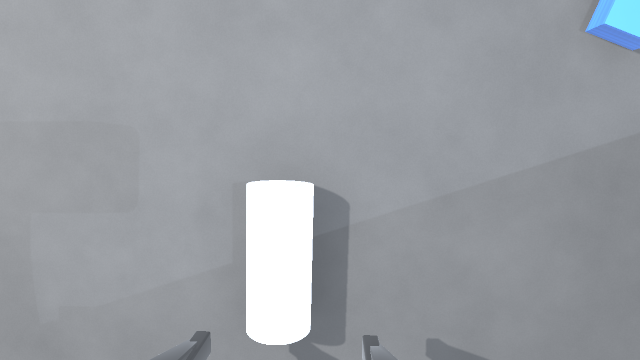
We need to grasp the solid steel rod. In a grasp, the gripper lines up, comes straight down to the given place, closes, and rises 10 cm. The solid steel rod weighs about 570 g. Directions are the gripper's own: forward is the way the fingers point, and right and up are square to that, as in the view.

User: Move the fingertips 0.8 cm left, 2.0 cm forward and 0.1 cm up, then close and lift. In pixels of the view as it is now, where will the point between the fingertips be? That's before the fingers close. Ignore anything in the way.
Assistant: (275, 319)

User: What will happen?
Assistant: It slips out of the fingers as they lift.

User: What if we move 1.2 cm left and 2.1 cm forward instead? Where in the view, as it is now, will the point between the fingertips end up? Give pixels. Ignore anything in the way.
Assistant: (267, 320)

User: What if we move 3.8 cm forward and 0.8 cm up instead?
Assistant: (295, 292)

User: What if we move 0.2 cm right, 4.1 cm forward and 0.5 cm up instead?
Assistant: (298, 295)

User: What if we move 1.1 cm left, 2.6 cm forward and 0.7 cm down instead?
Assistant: (271, 328)

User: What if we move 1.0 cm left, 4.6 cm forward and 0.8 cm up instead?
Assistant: (279, 286)
